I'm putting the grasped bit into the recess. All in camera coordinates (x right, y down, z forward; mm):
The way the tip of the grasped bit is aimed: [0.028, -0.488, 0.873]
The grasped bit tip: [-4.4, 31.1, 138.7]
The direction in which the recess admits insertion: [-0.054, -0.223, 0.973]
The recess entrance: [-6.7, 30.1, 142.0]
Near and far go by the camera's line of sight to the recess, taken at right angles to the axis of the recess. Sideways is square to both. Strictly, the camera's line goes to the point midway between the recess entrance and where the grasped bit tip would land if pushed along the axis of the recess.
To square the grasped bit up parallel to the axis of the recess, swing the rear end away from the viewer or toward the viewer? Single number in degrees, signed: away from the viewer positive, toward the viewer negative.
-16
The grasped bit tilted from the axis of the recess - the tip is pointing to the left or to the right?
right
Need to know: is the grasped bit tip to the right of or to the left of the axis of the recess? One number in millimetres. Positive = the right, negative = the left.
2.0
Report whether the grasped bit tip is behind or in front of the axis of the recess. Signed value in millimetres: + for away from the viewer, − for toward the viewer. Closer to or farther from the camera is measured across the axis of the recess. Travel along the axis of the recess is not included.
0.3
